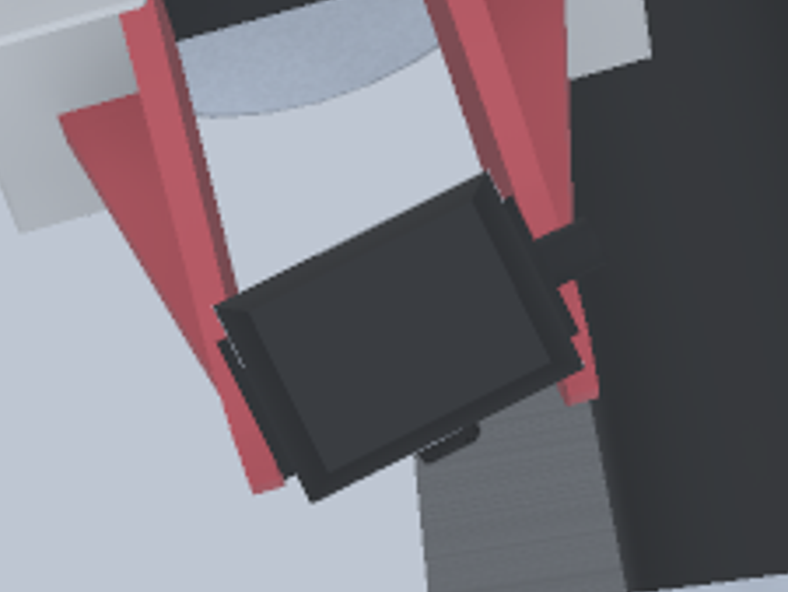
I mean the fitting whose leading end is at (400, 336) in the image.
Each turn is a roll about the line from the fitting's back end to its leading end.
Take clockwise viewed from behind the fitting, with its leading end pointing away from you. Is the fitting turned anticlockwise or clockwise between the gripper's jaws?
Clockwise
